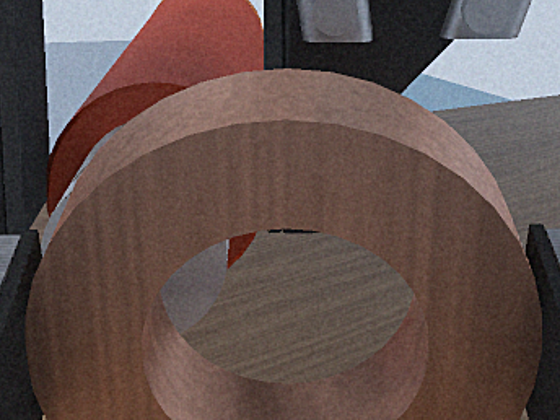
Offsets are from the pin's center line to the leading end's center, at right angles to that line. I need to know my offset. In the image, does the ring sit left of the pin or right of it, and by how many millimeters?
Right of it, 14.2 mm
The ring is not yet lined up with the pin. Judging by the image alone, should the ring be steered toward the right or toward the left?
Toward the left
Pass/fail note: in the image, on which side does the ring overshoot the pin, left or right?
Right
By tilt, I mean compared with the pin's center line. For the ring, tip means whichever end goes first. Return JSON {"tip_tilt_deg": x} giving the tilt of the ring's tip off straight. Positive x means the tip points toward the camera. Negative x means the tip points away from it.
{"tip_tilt_deg": 12}
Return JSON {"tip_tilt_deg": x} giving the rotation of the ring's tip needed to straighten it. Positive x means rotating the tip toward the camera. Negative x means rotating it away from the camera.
{"tip_tilt_deg": -12}
